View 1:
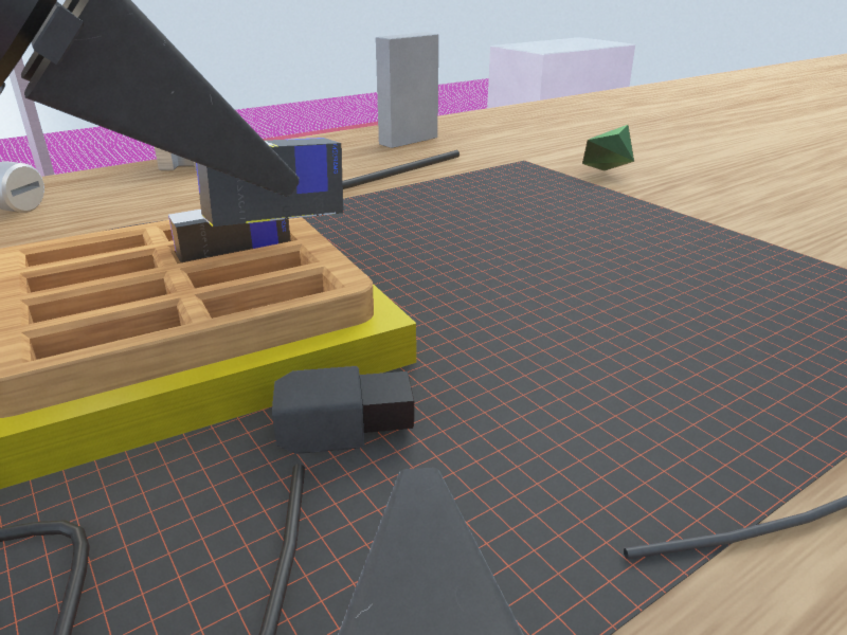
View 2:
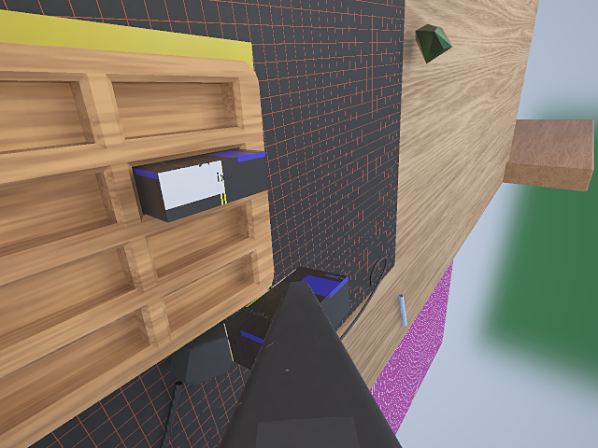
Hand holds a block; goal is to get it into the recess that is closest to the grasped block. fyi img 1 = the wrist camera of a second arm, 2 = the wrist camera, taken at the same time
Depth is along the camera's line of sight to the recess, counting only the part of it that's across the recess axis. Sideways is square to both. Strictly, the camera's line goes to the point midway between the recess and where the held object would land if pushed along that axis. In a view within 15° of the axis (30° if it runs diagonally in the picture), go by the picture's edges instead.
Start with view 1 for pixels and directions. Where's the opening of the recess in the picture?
[270, 290]
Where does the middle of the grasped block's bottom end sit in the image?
[273, 214]
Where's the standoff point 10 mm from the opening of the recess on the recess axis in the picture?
[267, 266]
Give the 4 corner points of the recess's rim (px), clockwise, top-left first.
[200, 295], [321, 268], [338, 286], [211, 315]
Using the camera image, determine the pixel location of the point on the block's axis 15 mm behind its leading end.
[270, 172]
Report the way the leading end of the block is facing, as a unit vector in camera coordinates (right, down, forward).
[-0.02, 0.93, 0.37]
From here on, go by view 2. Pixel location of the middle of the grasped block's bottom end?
[269, 308]
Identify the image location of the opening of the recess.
[217, 290]
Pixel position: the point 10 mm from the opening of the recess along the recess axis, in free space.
[231, 298]
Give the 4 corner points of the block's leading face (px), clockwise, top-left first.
[223, 323], [299, 266], [303, 297], [232, 360]
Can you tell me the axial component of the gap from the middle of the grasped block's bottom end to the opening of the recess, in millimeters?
29.2
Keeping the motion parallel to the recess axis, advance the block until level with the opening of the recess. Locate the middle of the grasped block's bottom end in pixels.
[225, 285]
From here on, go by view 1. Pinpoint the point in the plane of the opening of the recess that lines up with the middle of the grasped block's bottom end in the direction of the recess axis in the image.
[282, 287]
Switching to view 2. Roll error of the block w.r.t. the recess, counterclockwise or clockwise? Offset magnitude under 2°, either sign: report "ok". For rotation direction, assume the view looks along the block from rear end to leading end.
ok
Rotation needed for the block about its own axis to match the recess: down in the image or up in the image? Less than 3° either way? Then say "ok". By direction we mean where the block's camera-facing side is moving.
ok
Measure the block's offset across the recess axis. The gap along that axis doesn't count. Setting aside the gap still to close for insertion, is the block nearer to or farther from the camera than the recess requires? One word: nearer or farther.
farther
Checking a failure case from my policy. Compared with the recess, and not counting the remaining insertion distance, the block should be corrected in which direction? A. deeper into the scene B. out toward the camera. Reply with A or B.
B
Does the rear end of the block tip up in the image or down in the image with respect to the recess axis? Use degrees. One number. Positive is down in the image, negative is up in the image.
-7
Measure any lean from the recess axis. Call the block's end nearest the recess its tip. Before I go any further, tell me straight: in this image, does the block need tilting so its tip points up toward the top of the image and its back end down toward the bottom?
Yes
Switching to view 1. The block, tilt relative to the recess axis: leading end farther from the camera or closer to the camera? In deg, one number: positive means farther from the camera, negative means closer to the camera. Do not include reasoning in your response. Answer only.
-7
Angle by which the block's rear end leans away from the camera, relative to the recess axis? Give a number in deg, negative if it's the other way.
+7
